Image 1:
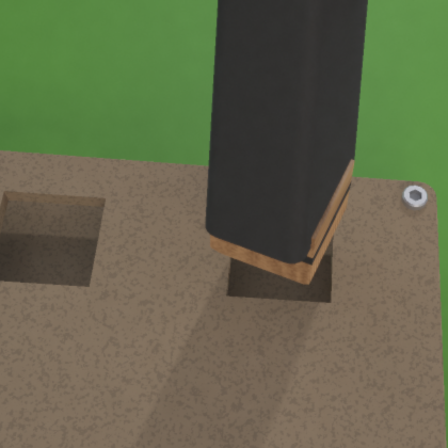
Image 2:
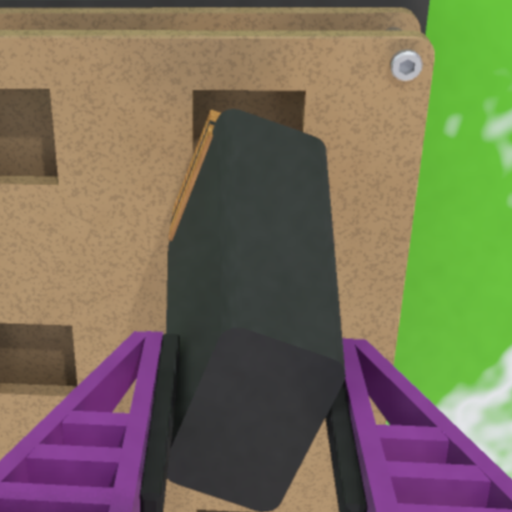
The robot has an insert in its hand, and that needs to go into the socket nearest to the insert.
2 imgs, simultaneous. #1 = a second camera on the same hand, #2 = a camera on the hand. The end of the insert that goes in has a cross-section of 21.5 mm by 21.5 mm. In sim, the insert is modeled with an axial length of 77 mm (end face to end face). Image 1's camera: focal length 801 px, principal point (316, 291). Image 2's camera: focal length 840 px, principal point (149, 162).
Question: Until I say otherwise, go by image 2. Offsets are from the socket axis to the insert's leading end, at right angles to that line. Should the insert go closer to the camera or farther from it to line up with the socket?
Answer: Closer
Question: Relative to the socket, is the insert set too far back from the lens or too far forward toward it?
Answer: Too far back from the lens, 2 mm.
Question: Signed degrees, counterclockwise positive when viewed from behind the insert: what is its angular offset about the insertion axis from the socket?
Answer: -20
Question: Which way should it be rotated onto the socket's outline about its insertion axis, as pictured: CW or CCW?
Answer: CCW
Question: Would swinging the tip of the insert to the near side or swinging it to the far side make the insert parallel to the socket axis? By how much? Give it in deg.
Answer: Near side, 7°
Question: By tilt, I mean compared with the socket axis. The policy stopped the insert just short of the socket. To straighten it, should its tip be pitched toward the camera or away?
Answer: Its tip should be pitched toward the camera.
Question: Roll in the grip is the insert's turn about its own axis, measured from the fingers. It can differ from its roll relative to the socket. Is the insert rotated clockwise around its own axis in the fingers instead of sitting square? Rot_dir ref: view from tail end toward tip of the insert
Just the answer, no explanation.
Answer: Yes
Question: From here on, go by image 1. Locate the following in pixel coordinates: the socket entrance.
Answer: (281, 254)
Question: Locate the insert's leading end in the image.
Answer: (279, 236)
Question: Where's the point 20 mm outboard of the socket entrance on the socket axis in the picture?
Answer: (285, 204)
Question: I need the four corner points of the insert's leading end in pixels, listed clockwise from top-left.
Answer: (257, 192), (335, 220), (303, 284), (221, 253)
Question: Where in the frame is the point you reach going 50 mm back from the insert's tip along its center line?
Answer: (293, 44)
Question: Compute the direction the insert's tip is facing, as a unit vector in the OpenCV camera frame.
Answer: [-0.08, 0.55, 0.83]
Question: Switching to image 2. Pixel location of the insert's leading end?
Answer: (243, 171)
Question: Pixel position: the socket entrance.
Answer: (247, 140)
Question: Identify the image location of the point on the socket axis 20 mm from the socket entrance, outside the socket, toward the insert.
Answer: (248, 188)
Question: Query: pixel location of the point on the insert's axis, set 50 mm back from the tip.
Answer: (247, 301)
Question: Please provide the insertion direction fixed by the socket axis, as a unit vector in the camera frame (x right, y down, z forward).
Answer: [0.09, -0.47, 0.88]
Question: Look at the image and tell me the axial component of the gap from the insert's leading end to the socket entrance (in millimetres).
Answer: 10 mm
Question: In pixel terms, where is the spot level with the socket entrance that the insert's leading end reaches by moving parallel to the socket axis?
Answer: (243, 148)
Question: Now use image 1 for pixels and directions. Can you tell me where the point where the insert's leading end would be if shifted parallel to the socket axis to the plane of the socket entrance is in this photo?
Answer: (277, 260)
